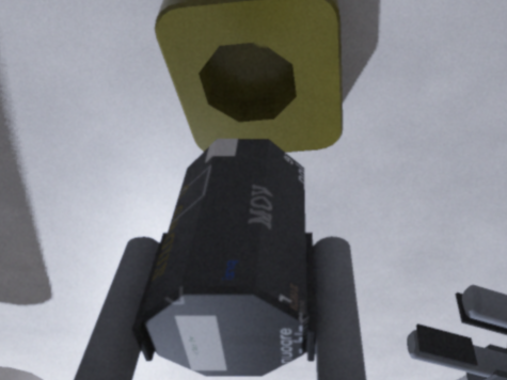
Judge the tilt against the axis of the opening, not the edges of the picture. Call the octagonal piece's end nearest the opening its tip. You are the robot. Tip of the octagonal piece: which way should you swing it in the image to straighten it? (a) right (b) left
b
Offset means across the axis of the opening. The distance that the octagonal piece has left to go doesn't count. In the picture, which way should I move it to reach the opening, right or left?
left
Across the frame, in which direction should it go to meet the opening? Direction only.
left
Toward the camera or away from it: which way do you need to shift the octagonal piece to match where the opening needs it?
Away
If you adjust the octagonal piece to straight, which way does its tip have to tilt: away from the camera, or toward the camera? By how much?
Toward the camera, 8.6 degrees
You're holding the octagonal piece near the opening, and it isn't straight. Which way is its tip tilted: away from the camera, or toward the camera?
away
